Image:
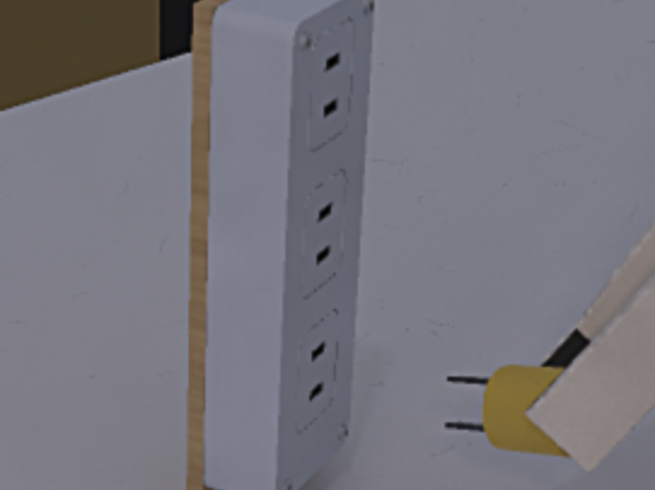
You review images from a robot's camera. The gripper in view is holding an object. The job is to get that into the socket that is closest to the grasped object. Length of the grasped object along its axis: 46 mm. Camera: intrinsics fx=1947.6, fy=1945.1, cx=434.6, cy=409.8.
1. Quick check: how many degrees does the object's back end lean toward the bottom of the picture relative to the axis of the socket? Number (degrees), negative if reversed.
-7
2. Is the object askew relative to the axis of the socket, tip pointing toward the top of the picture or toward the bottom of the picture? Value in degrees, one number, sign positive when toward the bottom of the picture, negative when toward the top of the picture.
7
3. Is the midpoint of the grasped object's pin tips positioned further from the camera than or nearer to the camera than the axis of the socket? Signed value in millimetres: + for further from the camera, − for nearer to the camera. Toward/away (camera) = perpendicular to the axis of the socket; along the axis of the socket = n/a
-0.9
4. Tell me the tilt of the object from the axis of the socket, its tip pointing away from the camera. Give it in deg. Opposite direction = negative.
23
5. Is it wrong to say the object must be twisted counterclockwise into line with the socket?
No
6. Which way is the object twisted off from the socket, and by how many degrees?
Clockwise, 20°
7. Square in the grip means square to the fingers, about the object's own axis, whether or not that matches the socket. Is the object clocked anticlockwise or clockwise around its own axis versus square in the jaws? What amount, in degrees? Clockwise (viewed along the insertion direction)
7° clockwise
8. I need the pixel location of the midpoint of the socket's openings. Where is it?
[317, 371]
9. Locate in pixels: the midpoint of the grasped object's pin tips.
[452, 401]
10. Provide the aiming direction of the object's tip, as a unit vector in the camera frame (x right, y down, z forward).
[-0.75, -0.08, 0.66]
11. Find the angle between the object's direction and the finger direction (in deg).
59
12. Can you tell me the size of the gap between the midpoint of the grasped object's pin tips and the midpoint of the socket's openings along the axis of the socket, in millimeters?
41.5
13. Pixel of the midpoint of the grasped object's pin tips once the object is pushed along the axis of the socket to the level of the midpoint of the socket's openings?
[317, 365]
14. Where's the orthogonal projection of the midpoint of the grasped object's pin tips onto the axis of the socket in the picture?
[452, 407]
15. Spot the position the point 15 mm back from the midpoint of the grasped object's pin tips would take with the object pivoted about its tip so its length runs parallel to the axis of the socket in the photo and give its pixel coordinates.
[503, 415]
